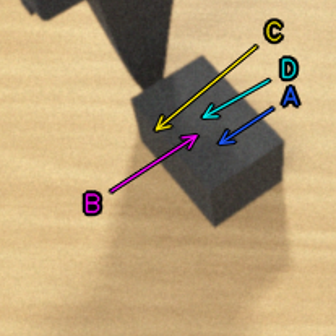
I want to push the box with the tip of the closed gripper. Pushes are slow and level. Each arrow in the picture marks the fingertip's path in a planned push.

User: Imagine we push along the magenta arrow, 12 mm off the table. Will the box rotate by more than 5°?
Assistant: Yes.
